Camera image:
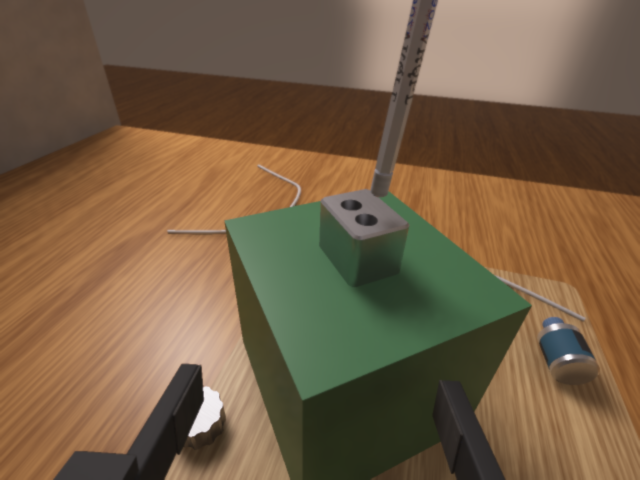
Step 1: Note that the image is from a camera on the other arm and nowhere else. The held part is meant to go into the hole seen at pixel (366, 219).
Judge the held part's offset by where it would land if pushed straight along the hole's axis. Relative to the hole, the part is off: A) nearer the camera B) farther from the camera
B
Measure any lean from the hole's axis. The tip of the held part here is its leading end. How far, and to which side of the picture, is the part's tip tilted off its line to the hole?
5° to the left
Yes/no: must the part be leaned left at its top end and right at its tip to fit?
yes
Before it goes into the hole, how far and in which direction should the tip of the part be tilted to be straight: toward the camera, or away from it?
2° toward the camera
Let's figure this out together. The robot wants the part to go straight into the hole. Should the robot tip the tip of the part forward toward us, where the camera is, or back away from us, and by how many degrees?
Forward toward us, 2 degrees.
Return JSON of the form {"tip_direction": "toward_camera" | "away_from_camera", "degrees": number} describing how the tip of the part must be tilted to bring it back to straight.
{"tip_direction": "toward_camera", "degrees": 2}
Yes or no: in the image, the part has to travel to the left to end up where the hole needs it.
Yes
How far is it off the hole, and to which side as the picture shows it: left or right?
4 mm to the right
